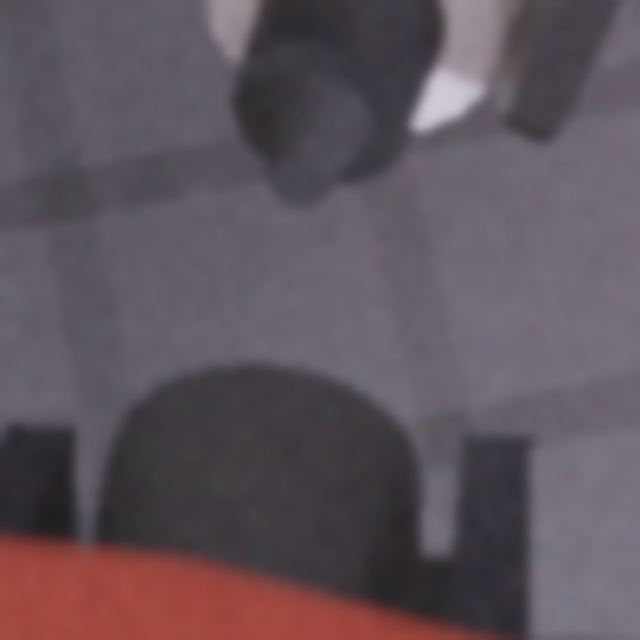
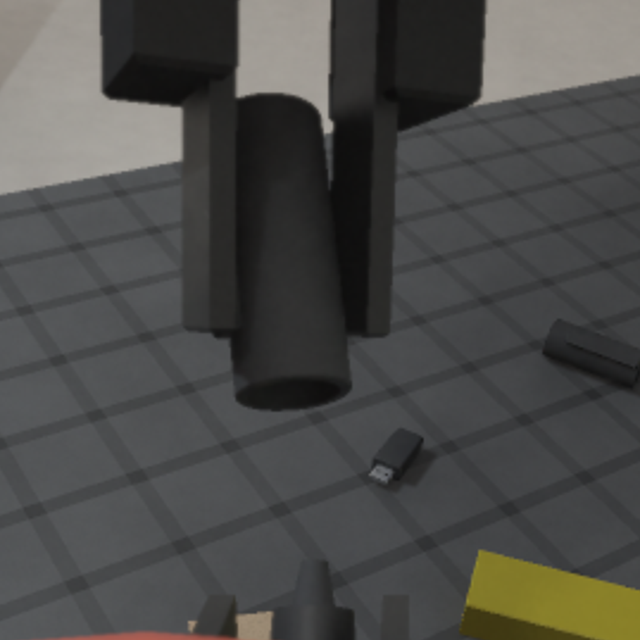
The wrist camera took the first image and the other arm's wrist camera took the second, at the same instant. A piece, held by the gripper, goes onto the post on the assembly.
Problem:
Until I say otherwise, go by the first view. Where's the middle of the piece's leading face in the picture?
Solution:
[265, 477]
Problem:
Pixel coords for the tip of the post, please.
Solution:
[297, 184]
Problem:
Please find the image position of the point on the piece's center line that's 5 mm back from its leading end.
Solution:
[257, 540]
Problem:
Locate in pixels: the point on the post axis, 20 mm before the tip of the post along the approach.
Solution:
[225, 397]
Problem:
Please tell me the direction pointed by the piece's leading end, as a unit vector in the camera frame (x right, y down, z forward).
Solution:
[0.06, -0.63, 0.78]
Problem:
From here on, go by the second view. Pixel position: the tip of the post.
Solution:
[314, 561]
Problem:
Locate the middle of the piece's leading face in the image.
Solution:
[294, 394]
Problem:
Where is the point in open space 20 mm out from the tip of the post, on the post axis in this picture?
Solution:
[316, 434]
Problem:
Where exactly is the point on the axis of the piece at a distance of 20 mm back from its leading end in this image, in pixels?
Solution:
[281, 272]
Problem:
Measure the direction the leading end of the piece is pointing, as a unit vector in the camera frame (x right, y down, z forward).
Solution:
[0.11, 0.98, -0.16]
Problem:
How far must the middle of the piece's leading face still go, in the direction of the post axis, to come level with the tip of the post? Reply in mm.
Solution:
26.0 mm
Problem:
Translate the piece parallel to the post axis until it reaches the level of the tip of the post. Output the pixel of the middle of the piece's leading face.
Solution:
[290, 560]
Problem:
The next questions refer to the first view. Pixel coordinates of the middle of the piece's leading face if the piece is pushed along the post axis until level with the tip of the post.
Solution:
[354, 190]
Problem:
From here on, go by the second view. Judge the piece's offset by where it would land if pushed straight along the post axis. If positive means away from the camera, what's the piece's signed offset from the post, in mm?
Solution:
-1.1 mm
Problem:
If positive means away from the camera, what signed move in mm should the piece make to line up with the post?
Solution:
+1.1 mm
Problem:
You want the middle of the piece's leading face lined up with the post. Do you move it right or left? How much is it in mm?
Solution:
3.6 mm right
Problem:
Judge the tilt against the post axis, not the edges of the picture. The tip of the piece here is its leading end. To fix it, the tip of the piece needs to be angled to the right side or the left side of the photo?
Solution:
It needs to be angled to the left side.
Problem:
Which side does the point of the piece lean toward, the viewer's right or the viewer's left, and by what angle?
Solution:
The viewer's right, 7°
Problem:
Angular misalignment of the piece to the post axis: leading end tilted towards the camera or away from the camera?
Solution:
away
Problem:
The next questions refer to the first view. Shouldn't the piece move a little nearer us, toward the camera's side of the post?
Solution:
No
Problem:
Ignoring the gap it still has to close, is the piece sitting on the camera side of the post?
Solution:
Yes
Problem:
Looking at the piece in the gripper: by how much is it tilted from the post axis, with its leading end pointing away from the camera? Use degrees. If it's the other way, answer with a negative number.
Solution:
3
